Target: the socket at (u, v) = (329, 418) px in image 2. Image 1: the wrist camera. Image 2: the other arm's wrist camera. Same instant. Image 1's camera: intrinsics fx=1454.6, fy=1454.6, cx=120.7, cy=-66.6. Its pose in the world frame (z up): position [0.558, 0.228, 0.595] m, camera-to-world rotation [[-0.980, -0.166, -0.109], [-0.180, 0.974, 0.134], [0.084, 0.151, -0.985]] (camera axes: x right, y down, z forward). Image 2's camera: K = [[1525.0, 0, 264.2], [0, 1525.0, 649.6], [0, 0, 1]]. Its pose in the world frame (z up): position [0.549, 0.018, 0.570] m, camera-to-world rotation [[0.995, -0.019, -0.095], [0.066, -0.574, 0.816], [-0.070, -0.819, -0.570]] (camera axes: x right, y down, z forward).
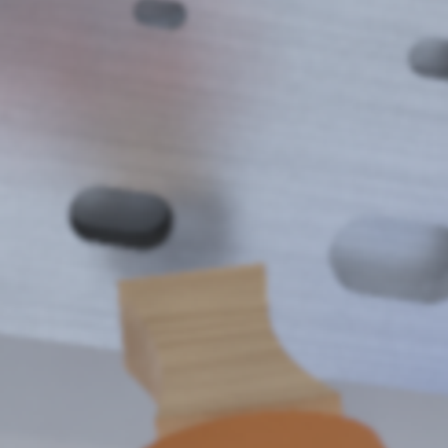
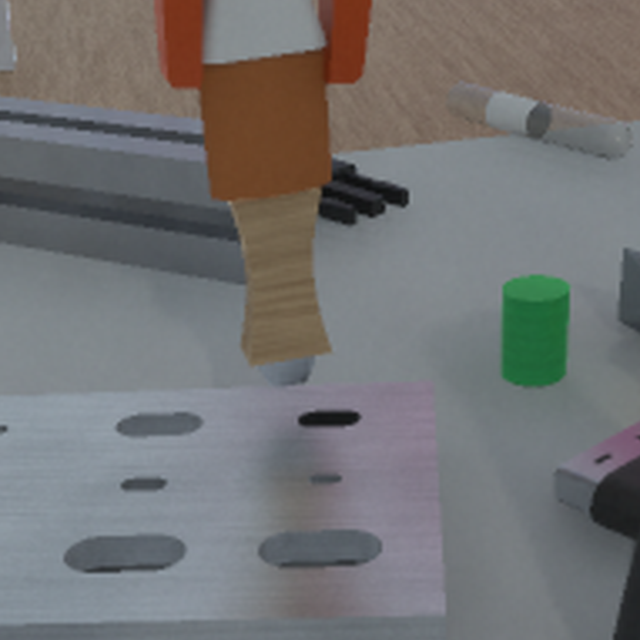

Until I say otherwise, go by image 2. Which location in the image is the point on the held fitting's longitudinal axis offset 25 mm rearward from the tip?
[277, 256]

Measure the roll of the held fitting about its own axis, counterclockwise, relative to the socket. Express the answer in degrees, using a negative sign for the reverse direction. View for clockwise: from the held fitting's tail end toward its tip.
15

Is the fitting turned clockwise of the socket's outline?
No.

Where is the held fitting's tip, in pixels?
[288, 381]

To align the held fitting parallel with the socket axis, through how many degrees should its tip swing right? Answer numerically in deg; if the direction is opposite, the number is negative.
-1

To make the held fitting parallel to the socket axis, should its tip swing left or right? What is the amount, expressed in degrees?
left, 1 degree

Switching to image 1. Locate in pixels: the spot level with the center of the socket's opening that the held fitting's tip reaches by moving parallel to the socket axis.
[179, 272]

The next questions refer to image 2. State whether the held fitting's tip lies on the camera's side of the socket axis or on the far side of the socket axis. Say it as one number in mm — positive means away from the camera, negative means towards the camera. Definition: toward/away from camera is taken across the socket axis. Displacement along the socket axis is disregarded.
5.8

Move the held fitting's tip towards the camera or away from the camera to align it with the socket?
towards

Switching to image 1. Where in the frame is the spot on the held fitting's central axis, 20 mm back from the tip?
[216, 370]

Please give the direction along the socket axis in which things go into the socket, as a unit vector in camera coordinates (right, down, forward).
[-0.08, -0.15, 0.98]

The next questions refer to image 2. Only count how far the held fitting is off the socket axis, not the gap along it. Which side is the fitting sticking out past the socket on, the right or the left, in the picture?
left

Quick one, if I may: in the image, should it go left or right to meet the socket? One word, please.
right

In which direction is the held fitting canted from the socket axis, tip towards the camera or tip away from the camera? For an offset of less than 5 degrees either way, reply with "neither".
neither

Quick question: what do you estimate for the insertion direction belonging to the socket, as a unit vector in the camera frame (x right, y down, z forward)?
[0.07, 0.82, 0.57]

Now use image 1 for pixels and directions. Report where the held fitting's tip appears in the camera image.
[185, 292]

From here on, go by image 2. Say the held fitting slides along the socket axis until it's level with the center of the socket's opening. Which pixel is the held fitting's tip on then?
[290, 407]

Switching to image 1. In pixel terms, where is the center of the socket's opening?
[121, 218]

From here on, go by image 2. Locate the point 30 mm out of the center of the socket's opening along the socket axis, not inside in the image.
[321, 267]

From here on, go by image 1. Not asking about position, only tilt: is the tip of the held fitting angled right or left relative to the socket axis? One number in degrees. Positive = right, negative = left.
-1

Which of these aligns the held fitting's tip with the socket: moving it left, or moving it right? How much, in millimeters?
left, 4.6 mm

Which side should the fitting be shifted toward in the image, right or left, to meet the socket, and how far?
Left, 4.6 mm
